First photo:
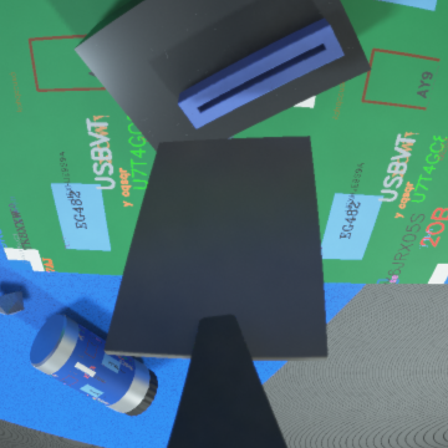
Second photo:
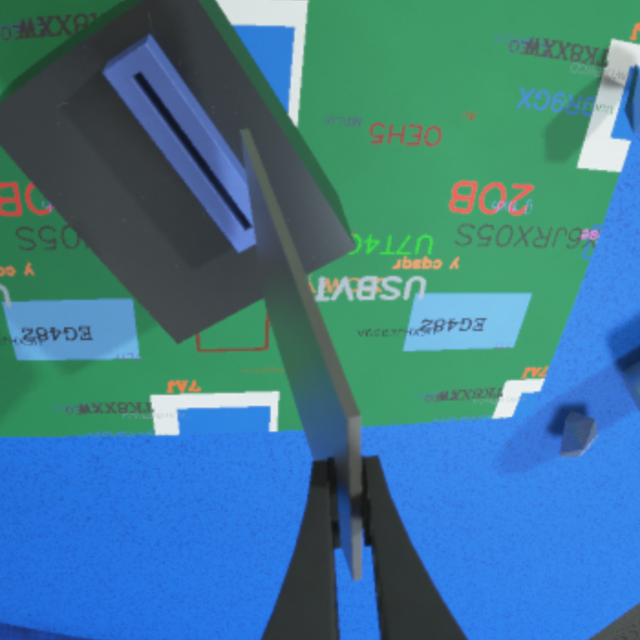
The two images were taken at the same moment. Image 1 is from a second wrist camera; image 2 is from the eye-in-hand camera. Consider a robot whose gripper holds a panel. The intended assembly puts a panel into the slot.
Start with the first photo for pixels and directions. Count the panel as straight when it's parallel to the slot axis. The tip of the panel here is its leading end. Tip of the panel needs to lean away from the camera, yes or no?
Yes

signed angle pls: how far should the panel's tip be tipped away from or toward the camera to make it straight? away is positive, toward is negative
+7°

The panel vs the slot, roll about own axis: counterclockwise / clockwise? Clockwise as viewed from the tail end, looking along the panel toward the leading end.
clockwise

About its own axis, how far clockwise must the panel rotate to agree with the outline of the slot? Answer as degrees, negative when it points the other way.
-24

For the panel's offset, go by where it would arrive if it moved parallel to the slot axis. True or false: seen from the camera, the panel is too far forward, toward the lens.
False

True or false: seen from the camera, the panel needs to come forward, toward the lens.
True

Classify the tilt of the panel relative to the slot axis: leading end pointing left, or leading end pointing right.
right

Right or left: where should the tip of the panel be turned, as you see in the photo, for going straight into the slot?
left
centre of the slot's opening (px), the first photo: (259, 78)
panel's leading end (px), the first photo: (233, 140)
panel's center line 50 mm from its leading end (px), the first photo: (225, 228)
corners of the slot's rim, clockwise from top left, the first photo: (196, 107), (323, 43), (326, 49), (200, 113)
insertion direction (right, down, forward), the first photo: [0.02, -0.67, 0.74]
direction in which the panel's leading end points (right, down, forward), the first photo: [0.10, -0.75, 0.65]
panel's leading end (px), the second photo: (257, 225)
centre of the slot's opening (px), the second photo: (194, 155)
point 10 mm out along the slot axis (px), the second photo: (194, 169)
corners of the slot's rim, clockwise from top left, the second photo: (131, 77), (140, 71), (252, 227), (244, 231)
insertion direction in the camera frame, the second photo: [-0.15, -0.63, 0.76]
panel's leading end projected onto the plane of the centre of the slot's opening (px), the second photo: (252, 187)
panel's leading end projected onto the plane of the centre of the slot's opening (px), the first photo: (232, 113)

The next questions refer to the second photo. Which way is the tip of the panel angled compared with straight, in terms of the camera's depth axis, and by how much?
Toward the camera, 4°

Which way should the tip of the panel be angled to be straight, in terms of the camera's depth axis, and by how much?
Away from the camera, 4°
